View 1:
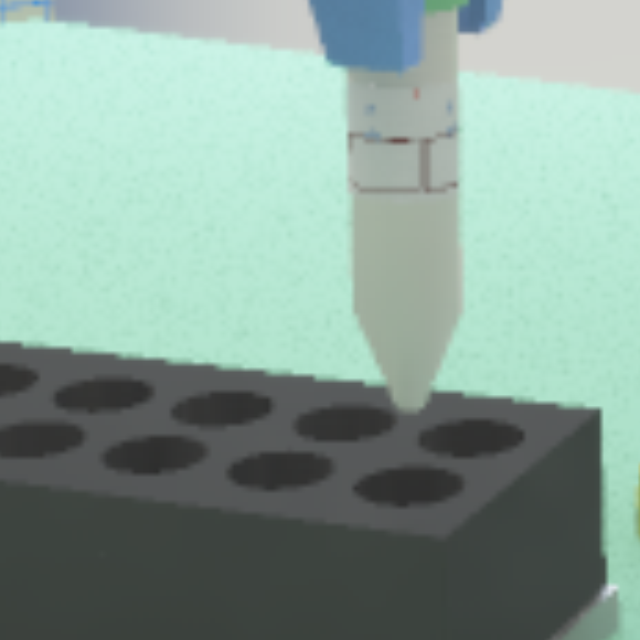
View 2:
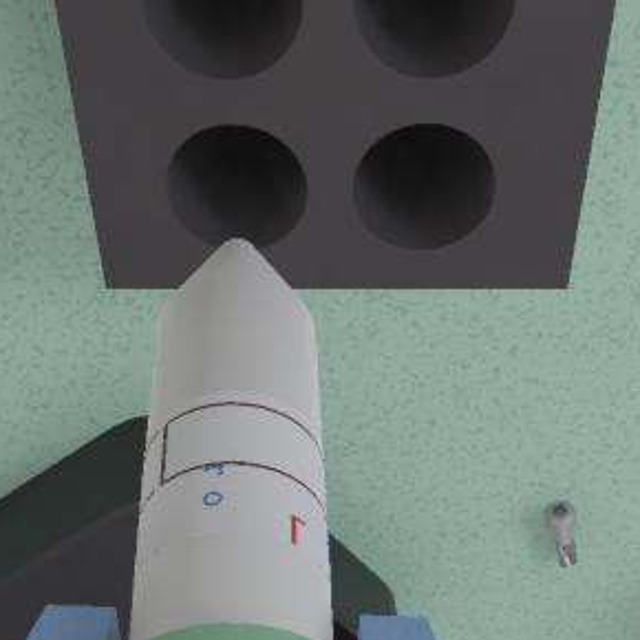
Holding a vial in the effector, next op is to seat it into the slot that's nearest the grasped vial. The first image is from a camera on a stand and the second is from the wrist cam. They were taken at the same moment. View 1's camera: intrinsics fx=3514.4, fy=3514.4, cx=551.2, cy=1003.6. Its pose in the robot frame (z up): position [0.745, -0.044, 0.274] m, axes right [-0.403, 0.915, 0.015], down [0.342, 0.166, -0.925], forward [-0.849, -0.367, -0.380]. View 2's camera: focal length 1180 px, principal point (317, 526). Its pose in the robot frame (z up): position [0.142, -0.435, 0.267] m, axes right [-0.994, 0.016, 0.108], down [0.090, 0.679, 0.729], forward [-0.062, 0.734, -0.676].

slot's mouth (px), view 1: (409, 486)
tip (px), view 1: (410, 407)
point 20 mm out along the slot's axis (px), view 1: (403, 388)
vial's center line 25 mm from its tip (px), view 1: (407, 279)
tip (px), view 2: (237, 254)
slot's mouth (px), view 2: (236, 190)
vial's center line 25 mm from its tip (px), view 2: (235, 366)
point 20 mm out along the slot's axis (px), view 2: (227, 267)
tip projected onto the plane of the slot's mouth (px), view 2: (244, 194)
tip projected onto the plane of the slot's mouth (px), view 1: (415, 484)
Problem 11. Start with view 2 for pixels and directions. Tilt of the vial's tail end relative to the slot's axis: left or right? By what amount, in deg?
3° right
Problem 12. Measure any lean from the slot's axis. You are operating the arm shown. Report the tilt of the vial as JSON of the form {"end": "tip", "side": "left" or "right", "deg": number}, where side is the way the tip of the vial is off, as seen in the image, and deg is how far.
{"end": "tip", "side": "left", "deg": 3}
